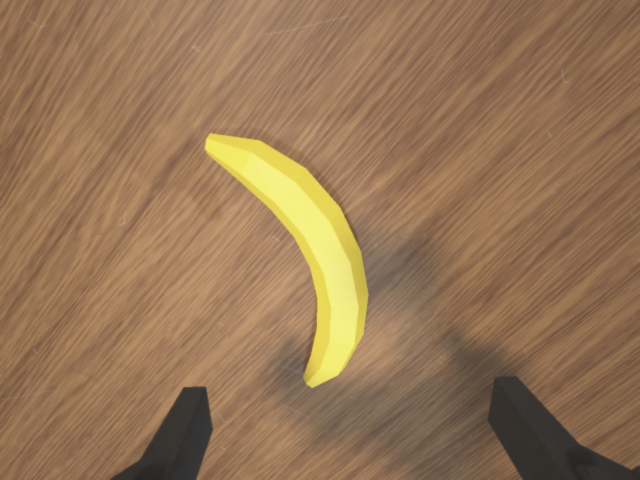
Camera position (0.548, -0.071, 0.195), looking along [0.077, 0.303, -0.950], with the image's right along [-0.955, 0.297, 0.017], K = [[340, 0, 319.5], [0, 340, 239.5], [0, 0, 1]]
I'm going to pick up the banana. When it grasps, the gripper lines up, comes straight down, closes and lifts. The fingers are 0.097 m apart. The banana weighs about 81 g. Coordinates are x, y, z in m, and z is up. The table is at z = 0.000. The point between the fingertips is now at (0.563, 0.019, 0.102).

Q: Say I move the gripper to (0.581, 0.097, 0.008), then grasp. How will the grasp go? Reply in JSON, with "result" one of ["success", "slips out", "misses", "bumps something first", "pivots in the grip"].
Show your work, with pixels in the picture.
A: Open fingertips: (270, 394) and (412, 389)
Their height above the table: 0.008 m
Way in: clear.
The fingers overlap it by 0.004 m from their tips.
They meet a corner or a slope.
That's too steep for friction to hold.
Answer: {"result": "slips out"}

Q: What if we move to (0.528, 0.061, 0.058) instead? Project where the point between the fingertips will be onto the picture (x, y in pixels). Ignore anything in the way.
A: (431, 383)

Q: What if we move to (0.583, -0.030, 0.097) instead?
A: (247, 290)

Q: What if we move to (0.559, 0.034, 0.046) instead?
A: (354, 340)

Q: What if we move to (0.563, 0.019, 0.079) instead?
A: (345, 361)

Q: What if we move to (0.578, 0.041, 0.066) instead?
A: (323, 388)

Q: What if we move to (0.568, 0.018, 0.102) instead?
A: (335, 405)
